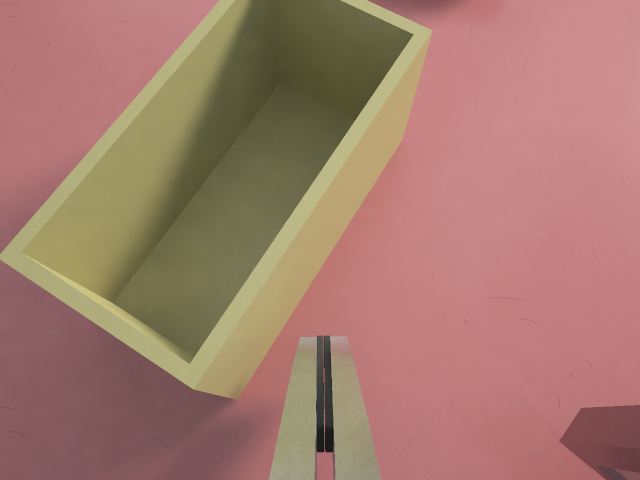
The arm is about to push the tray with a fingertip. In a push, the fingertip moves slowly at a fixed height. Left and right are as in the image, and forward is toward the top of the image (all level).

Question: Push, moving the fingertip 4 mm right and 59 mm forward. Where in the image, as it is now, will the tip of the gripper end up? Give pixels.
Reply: [335, 175]

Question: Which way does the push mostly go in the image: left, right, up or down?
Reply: up

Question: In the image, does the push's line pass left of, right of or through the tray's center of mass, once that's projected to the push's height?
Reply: Right of it

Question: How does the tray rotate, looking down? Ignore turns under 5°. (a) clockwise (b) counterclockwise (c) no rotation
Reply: b

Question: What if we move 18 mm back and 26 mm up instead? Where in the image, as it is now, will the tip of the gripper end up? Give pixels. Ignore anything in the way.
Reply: [323, 403]

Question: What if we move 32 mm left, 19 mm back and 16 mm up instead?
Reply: [205, 408]
